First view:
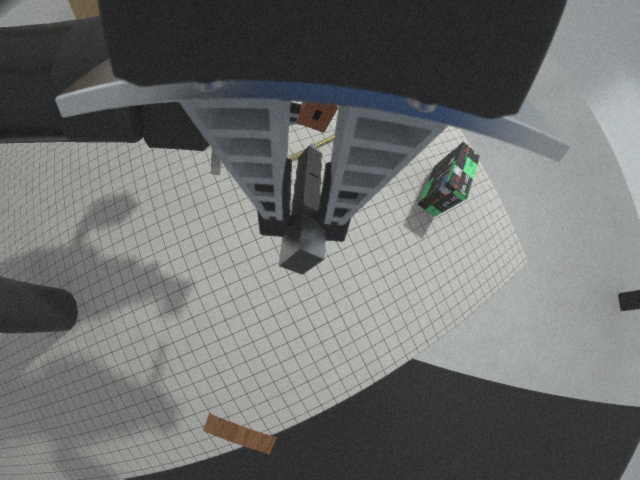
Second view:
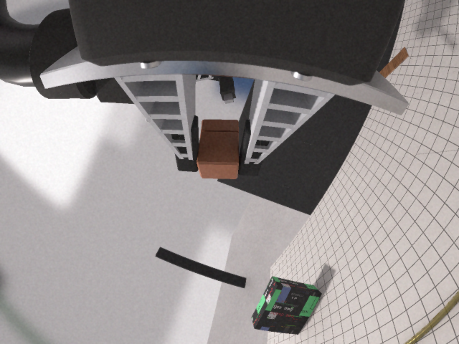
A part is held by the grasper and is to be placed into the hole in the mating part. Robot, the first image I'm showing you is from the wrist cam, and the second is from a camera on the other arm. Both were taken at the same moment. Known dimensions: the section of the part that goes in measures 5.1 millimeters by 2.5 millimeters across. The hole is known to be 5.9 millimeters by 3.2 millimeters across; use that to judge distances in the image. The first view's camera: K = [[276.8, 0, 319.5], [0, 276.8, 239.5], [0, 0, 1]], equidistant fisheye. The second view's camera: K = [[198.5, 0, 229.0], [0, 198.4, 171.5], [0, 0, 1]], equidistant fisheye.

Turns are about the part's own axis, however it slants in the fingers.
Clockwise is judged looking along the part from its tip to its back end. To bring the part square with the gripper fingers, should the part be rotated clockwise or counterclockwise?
clockwise
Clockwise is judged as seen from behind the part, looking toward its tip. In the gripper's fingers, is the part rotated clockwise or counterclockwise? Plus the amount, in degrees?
clockwise, 30.3 deg
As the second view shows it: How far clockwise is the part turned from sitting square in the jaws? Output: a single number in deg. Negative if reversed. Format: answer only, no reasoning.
-30.3
